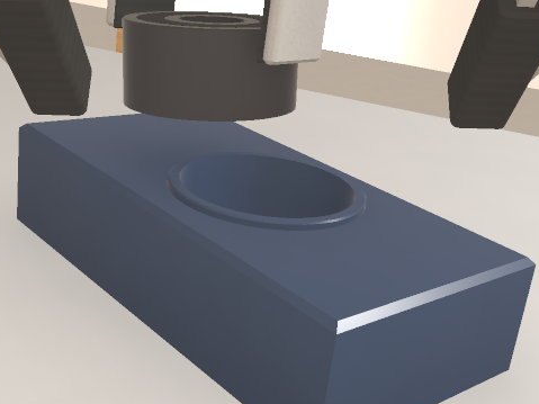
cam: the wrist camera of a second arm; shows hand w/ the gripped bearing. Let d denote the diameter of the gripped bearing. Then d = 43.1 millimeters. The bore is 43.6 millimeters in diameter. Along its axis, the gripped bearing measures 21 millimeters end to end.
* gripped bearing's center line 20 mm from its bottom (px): (212, 22)
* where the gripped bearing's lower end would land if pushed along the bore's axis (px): (204, 161)
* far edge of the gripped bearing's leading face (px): (215, 88)
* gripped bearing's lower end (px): (210, 103)
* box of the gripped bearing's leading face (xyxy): [123, 87, 295, 121]
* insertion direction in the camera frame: [-0.13, 0.93, 0.34]

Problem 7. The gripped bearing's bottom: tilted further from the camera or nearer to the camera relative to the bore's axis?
nearer

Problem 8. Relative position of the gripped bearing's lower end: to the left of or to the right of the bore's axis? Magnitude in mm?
left, 16.5 mm
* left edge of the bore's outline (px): (179, 173)

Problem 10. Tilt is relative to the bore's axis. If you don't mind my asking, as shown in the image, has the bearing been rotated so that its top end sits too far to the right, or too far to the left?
Its top end sits 4.8° too far to the left.
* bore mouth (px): (267, 183)
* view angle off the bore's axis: 70.5°
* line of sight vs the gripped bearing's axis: 79.0°
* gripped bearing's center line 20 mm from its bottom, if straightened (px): (218, 23)

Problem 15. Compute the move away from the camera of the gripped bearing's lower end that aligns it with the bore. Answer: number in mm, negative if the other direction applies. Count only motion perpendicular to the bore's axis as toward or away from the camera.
-11.4

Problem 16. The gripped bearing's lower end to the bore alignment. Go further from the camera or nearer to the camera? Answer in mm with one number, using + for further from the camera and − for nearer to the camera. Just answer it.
-11.4
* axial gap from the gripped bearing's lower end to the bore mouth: 15.5 mm
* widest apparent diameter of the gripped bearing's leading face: 172 px
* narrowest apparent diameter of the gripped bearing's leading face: 33 px
